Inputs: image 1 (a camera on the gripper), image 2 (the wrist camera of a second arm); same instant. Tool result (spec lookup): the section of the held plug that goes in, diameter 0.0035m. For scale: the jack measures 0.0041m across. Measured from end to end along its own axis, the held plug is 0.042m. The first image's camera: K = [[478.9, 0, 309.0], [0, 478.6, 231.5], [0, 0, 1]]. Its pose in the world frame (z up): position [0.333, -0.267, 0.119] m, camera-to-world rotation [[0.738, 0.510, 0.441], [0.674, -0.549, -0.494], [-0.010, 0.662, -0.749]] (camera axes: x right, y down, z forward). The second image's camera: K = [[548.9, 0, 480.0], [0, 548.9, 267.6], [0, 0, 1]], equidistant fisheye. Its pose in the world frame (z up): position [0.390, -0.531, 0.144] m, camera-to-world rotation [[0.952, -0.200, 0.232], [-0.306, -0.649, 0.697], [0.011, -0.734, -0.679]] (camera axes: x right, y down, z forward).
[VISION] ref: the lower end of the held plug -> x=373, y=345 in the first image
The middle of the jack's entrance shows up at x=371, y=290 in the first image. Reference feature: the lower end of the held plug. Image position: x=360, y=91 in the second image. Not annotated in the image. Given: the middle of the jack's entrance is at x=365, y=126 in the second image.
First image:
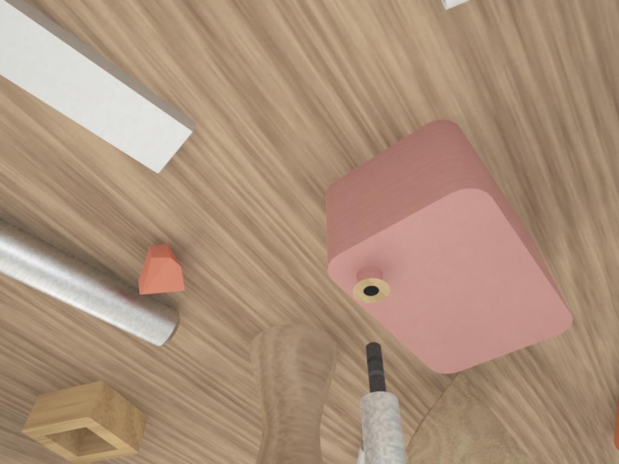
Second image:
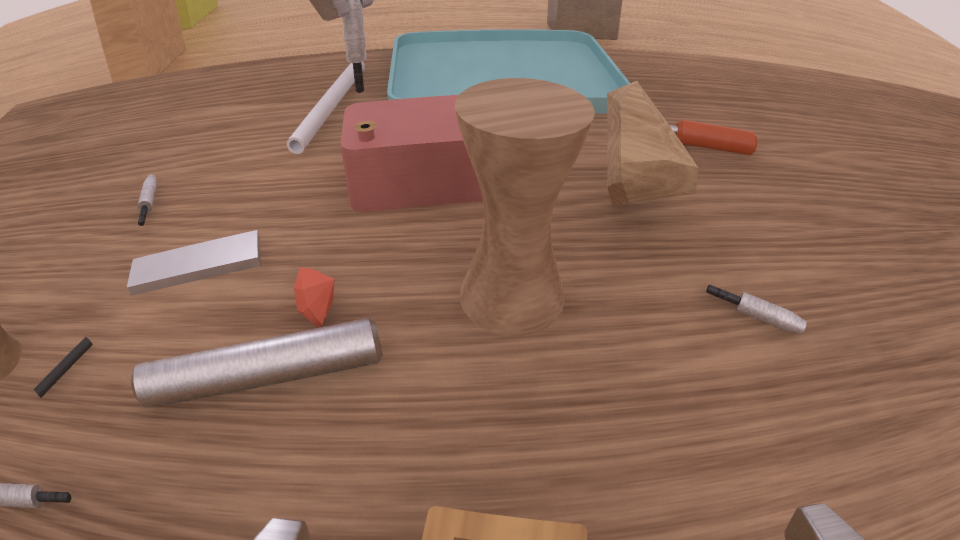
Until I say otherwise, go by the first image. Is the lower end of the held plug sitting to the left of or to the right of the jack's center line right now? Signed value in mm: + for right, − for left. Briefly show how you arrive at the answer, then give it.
Tip at x=373, y=345, jack at x=371, y=290
Gap along the axis ≈ 16.4 mm
Pushed straight in, it lands at x=367, y=291
Its miss has a component of 3.8 px left
Scale that way ≈ 3.93 px/mm
Offset = 3.8 / 3.93 = 1.0 mm
Answer: -1.0

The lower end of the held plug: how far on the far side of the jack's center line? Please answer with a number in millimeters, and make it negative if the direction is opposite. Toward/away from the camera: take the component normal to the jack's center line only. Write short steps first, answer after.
The first image: tip at x=373, y=345, jack at x=371, y=290
The second image: tip at x=360, y=91, jack at x=365, y=126
Let g be the gap along the axis, d the offset away from the first image's camera, and s the offset to the right in the first image
s ≈ -1.0 mm
In the first image it looks 12.4 mm out along the axis: 0.75 g + 0.66 d = 12.4
In the second image it looks 14.2 mm out along the axis: 0.89 g - 0.26 d + 0.38 s = 14.2
Solving: g = 16.4 mm, d = 0.1 mm
Answer: 0.1
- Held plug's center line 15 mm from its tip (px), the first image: x=379, y=405
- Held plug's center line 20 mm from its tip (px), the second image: x=355, y=45
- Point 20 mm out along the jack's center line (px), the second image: x=360, y=82
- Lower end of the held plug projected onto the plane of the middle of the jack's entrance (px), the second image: x=364, y=127
